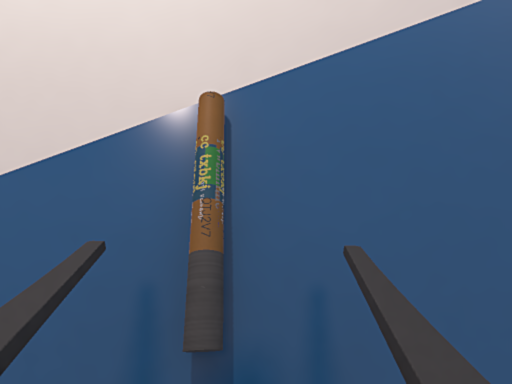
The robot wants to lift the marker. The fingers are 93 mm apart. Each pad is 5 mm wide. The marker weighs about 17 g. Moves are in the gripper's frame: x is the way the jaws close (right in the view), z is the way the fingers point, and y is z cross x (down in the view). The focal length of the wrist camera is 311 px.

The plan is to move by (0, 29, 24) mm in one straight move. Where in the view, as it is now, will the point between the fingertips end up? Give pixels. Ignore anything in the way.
(229, 272)

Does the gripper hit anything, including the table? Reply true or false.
true

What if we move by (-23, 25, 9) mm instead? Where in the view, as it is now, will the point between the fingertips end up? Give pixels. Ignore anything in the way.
(175, 285)
